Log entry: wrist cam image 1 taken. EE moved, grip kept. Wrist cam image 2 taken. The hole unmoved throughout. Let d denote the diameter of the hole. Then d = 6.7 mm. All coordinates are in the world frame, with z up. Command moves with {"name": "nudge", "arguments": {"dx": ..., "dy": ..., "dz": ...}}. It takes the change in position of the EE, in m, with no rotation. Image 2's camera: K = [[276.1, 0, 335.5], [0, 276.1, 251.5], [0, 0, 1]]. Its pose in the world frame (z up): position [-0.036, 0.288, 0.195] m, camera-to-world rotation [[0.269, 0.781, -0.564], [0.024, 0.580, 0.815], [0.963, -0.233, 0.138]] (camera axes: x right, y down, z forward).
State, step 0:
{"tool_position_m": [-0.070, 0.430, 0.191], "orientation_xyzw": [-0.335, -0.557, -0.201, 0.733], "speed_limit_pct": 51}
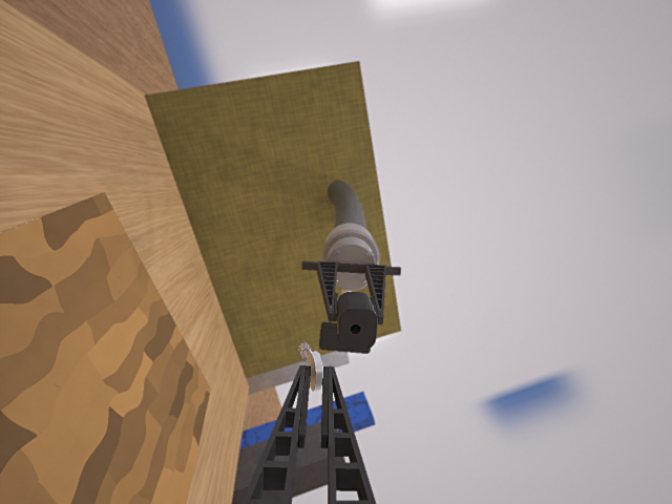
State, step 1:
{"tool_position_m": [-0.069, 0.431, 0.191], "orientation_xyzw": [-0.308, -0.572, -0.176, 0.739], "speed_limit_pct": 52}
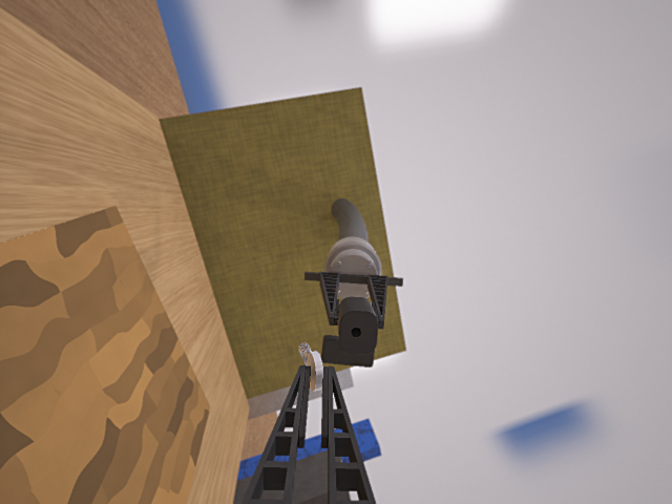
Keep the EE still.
{"name": "nudge", "arguments": {"dx": 0.000, "dy": 0.000, "dz": 0.000}}
